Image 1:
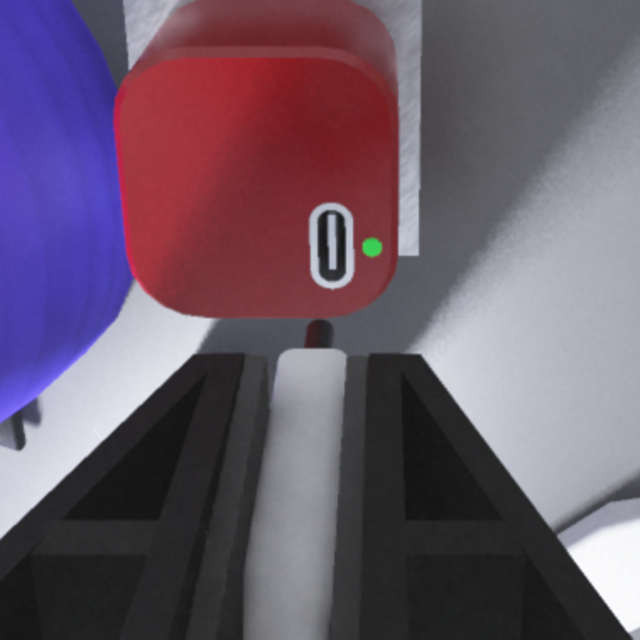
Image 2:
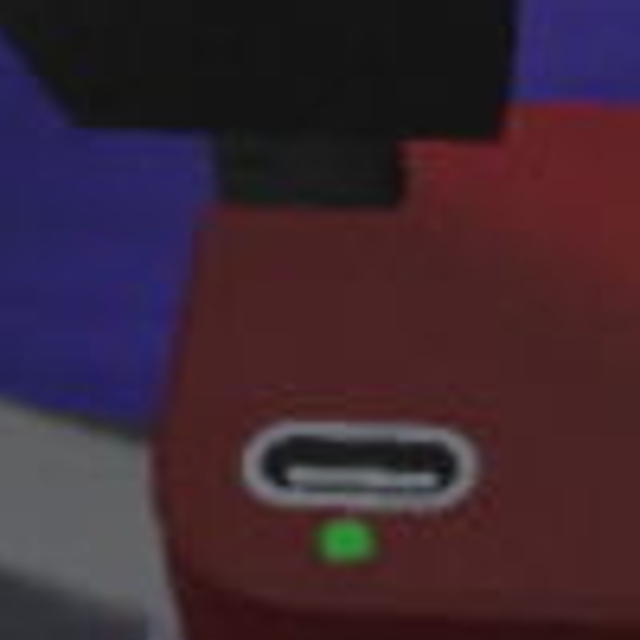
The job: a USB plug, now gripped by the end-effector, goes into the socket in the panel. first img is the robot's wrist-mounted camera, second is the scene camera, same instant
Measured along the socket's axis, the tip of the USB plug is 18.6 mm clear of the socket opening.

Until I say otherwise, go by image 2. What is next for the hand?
It's lined up and straight, so slide it straight in.
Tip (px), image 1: [321, 357]
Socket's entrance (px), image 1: [331, 246]
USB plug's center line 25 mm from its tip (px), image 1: [296, 606]
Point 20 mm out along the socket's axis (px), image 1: [319, 367]
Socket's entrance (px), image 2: [359, 466]
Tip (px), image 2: [312, 190]
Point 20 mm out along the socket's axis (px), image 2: [308, 167]
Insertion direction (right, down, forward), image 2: [0.13, 0.68, 0.73]
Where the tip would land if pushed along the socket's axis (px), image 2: [359, 467]
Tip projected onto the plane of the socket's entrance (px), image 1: [332, 246]
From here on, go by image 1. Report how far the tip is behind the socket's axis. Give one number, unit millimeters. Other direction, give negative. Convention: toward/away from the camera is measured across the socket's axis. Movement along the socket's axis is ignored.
0.0
